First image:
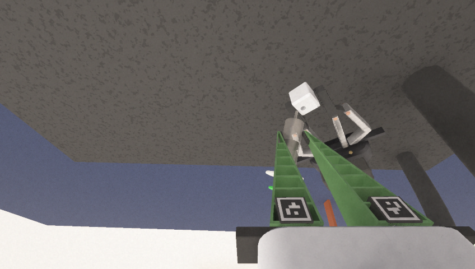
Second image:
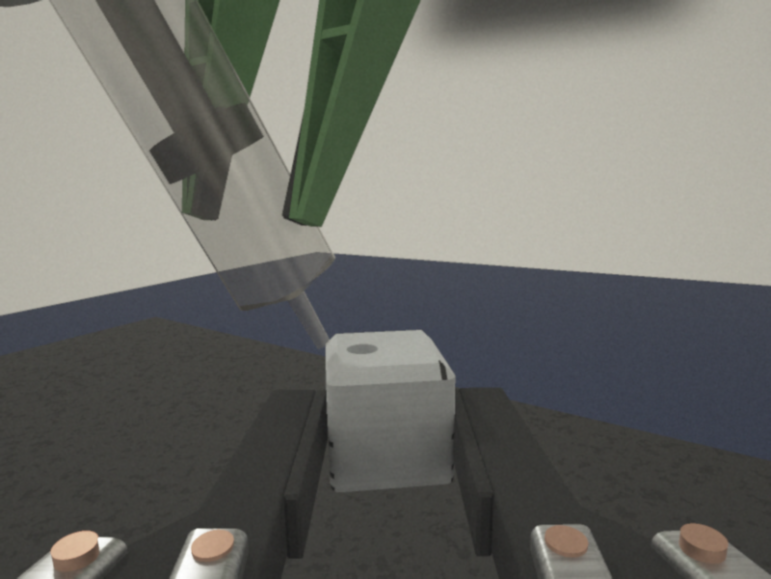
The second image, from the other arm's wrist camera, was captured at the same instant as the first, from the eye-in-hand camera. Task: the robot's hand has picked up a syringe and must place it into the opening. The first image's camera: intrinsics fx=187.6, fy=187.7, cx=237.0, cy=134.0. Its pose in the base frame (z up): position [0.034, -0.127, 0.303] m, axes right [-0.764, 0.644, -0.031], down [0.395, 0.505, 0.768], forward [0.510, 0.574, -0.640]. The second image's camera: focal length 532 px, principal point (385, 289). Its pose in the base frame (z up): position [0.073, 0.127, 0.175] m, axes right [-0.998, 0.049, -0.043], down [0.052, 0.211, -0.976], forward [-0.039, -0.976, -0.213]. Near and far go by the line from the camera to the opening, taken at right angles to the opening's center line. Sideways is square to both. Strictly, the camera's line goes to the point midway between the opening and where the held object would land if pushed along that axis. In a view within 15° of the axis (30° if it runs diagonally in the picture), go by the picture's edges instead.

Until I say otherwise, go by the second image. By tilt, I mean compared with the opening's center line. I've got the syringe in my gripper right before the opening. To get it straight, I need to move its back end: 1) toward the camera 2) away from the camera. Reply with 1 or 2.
2

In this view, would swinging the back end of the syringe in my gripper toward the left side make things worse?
Yes

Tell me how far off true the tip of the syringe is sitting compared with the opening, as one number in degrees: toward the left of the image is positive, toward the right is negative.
-25.7°

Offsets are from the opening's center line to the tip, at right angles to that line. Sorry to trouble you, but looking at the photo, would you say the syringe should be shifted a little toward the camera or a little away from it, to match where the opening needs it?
toward

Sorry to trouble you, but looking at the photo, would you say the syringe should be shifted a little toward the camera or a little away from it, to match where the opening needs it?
toward
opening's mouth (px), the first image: (303, 108)
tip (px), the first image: (296, 111)
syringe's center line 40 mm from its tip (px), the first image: (290, 143)
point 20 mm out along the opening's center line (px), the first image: (307, 120)
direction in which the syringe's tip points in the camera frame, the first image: [0.28, -0.90, 0.33]
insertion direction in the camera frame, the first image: [0.01, -0.76, 0.66]
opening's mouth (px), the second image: (362, 348)
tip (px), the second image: (323, 344)
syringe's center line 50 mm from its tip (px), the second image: (181, 98)
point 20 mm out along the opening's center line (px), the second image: (359, 245)
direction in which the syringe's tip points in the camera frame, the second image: [0.44, 0.85, 0.30]
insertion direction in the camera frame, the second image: [0.01, 0.98, 0.21]
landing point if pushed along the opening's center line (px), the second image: (323, 348)
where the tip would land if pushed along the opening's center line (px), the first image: (296, 110)
